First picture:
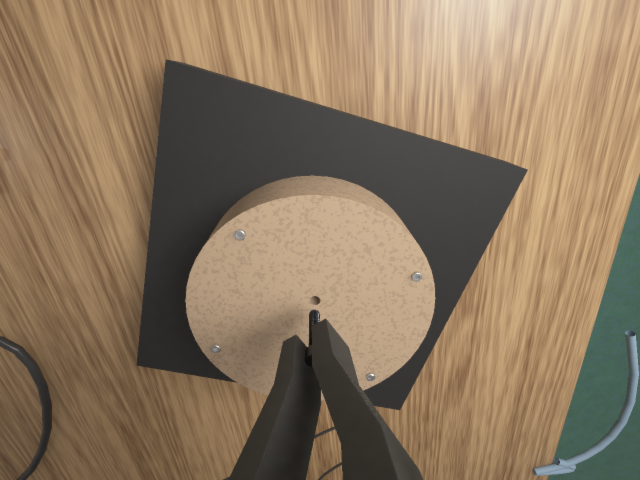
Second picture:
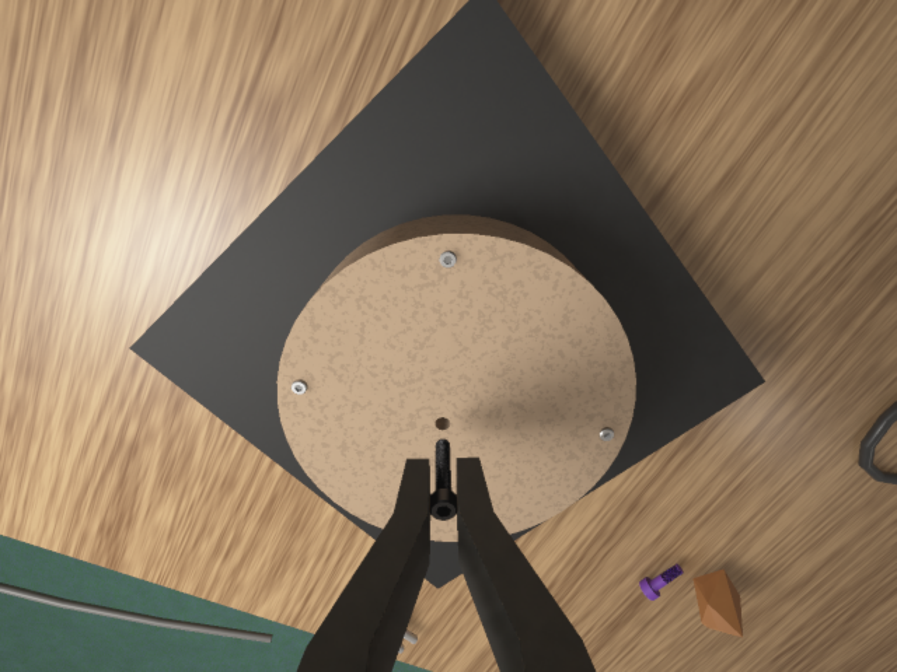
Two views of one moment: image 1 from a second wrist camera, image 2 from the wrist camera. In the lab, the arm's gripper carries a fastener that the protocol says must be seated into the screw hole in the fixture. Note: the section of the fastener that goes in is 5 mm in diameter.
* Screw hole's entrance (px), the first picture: (314, 300)
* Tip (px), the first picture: (314, 313)
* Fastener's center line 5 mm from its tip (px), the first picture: (314, 320)
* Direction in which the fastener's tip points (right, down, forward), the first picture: [-0.03, -0.39, 0.92]
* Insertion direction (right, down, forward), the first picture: [-0.04, -0.40, 0.92]
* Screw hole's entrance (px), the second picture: (442, 423)
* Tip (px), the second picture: (442, 444)
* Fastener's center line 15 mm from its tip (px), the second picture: (443, 475)
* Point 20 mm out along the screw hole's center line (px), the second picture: (442, 461)
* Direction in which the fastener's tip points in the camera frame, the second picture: [-0.03, -0.39, 0.92]
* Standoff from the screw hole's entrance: 0.0107 m
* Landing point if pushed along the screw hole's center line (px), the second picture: (443, 425)
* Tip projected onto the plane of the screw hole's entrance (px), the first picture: (314, 299)
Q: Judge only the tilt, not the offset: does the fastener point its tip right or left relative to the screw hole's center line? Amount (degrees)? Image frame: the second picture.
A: 1° left
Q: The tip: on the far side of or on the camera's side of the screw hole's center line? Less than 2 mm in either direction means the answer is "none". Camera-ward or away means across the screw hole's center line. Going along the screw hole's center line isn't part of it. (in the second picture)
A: none
